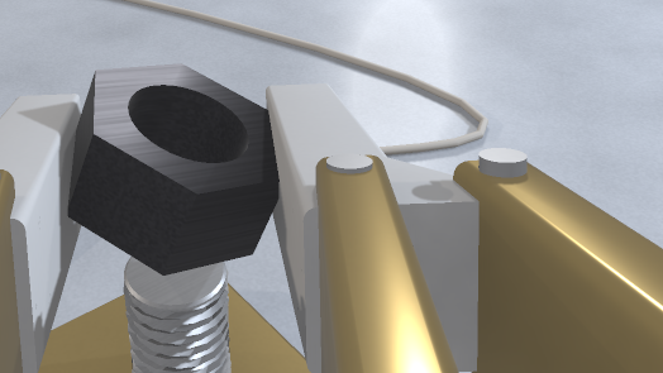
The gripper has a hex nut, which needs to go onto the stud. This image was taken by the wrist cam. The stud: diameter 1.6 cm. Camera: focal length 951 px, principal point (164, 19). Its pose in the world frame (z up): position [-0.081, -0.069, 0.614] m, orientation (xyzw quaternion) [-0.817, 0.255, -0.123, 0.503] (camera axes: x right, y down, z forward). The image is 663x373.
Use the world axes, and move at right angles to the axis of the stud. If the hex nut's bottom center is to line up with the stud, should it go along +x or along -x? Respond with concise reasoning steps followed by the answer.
Move right ≈ 1.7 mm, along [0.86, -0.50, 0.00]
Move to the far side ≈ 3.9 mm, along [0.50, 0.86, 0.00]
x: 1.7 × 0.86 + 3.9 × 0.5 = 3.4 mm
Answer: +x

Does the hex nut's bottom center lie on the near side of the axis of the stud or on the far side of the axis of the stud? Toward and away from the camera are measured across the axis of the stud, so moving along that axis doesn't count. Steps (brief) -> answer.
Bottom at (158, 200), stud at (174, 269)
Gap along the axis ≈ 16.2 mm
Pushed straight on, it lands at (164, 289)
Its miss has a component of 18.8 px to the near side
Scale that way ≈ 4.79 px/mm
Offset = 18.8 / 4.79 = 3.9 mm
Answer: near side

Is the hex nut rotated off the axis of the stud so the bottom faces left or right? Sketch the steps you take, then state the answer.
Bottom at (158, 200)
10 mm back along its center line: (180, 143)
If it were straight, that would be at (153, 140)
The difference has a component of 26.4 px right
At about 7.53 px/mm, that's 26.4 / 7.53 = 3.5 mm
Its back end leans asin(3.5 / 10) = 20° that way, so its bottom points left
Answer: left

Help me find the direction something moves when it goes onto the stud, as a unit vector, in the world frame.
[0.00, 0.00, -1.00]

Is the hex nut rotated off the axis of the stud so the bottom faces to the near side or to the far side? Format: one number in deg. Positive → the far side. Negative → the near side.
1

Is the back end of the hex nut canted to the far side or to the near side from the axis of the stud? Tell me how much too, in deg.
near side, 1°

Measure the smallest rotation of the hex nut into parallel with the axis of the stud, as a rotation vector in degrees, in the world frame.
[-11, -17, 0]

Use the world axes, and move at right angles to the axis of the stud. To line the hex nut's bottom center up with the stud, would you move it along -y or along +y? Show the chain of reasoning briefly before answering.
Move right ≈ 1.7 mm, along [0.86, -0.50, 0.00]
Move to the far side ≈ 3.9 mm, along [0.50, 0.86, 0.00]
y: 1.7 × -0.5 + 3.9 × 0.86 = 2.5 mm
Answer: +y
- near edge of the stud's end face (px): (177, 304)
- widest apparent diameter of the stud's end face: 97 px
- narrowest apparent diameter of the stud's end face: 67 px
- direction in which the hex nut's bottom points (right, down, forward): [-0.30, 0.84, 0.45]
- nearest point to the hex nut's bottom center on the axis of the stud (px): (169, 182)
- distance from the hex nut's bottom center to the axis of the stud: 4.3 mm
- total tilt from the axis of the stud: 21°
